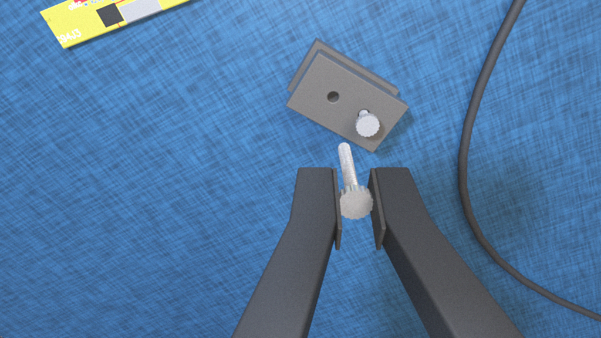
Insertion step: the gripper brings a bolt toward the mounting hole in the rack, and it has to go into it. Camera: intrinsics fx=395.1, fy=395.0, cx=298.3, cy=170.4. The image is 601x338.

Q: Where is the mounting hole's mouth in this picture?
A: [333, 97]
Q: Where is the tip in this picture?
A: [343, 147]
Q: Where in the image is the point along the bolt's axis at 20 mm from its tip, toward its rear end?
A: [350, 181]
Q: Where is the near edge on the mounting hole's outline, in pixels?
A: [332, 92]
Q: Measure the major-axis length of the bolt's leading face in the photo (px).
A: 12
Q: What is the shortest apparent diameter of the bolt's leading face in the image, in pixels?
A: 10
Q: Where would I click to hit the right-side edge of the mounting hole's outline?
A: [339, 96]
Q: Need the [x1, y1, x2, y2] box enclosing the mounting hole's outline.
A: [327, 92, 339, 102]
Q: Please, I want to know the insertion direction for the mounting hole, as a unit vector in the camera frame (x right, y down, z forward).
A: [0.00, -0.53, 0.85]
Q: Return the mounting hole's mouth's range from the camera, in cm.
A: 16.9 cm
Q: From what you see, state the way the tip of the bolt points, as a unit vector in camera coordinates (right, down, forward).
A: [0.00, -0.53, 0.85]
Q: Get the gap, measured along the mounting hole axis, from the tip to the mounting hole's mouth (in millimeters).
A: 43.8
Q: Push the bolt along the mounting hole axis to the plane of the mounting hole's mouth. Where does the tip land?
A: [333, 97]
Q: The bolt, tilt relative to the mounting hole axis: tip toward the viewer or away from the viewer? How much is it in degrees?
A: 0.0°
